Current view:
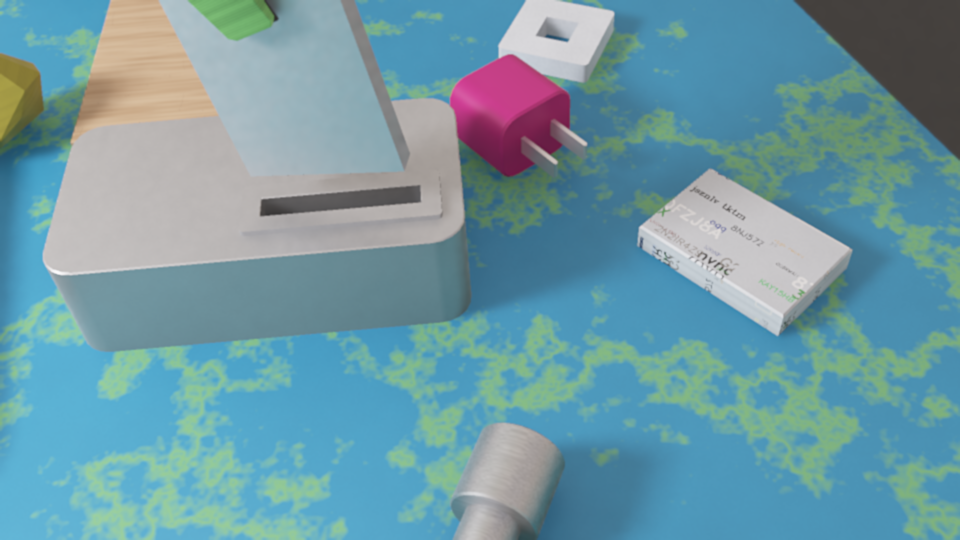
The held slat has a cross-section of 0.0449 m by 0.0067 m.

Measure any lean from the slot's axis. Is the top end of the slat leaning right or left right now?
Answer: Left

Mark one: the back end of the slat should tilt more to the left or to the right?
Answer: right

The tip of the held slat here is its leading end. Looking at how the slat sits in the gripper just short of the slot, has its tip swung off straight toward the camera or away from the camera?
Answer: Its tip has swung 3° toward the camera.

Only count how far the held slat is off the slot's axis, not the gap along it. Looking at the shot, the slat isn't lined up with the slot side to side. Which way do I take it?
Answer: Right

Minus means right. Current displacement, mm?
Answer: 1.1 mm

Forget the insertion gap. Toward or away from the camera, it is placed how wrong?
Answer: Too much toward the camera

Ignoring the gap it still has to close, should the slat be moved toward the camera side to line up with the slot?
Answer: No

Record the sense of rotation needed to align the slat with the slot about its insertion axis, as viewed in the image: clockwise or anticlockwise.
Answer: anticlockwise
